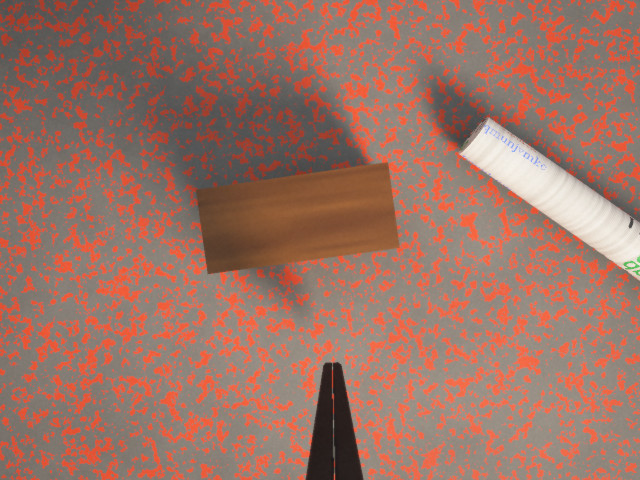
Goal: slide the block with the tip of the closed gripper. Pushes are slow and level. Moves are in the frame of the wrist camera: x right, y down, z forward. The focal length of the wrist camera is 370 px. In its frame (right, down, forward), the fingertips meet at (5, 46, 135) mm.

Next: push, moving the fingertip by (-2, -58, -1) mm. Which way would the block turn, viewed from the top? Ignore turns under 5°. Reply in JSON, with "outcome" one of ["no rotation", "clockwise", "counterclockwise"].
{"outcome": "counterclockwise"}

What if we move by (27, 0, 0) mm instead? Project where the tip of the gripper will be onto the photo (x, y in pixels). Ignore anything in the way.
(406, 366)

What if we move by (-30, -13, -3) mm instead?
(248, 332)

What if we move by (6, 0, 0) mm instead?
(347, 366)
